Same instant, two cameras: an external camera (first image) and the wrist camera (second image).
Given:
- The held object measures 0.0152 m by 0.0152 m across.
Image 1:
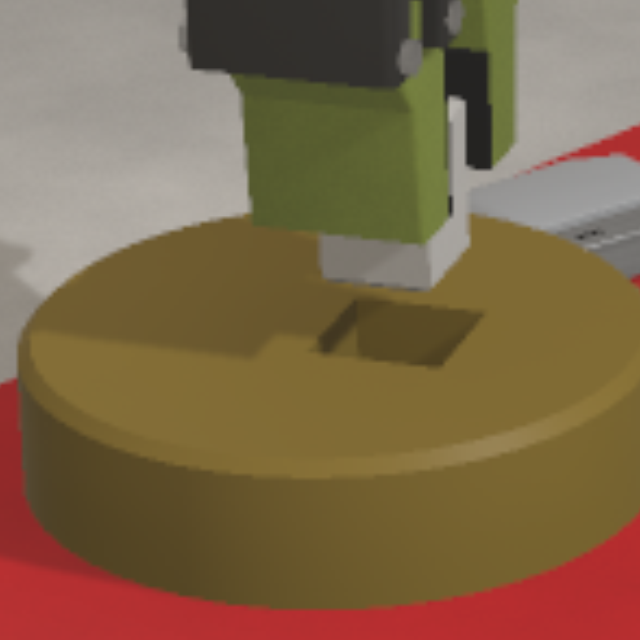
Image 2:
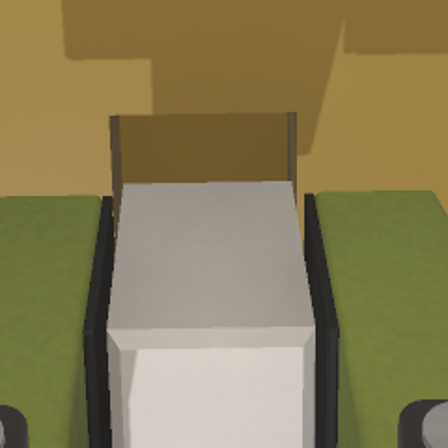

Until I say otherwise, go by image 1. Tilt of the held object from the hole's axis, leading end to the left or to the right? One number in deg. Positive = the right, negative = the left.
0
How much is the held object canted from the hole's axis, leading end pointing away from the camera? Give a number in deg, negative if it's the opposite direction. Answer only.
0
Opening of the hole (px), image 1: (397, 332)
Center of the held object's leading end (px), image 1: (396, 267)
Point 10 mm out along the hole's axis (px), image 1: (395, 262)
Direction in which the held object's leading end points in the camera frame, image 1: [0.03, 0.96, 0.28]
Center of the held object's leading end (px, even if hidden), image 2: (208, 249)
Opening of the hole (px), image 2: (204, 197)
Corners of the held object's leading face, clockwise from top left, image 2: (135, 187), (279, 185), (279, 310), (139, 312)
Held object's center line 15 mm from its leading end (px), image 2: (211, 358)
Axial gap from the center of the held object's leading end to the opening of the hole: 9.1 mm
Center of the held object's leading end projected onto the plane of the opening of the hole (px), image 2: (207, 197)
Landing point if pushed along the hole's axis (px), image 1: (398, 331)
